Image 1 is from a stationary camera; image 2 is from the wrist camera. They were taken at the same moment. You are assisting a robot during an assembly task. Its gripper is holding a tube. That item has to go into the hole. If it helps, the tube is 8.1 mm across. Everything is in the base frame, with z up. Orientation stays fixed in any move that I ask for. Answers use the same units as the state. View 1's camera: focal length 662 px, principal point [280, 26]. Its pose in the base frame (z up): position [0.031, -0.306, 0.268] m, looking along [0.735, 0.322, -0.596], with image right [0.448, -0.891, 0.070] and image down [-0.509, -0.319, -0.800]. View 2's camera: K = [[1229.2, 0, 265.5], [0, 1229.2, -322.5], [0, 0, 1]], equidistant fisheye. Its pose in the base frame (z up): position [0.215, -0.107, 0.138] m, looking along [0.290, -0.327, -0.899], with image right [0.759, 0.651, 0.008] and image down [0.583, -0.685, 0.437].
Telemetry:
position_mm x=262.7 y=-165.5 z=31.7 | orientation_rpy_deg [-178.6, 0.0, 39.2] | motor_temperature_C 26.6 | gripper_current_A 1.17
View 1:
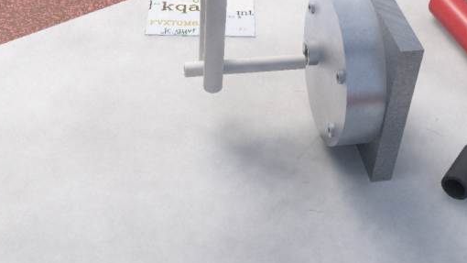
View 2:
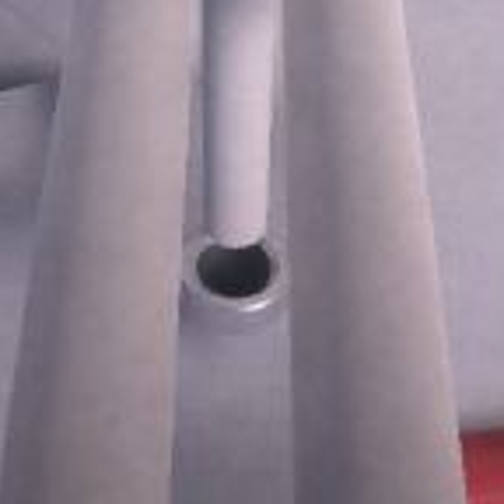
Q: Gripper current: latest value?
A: 1.17 A
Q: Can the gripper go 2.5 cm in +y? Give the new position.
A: x=262.7 y=-140.5 z=31.7
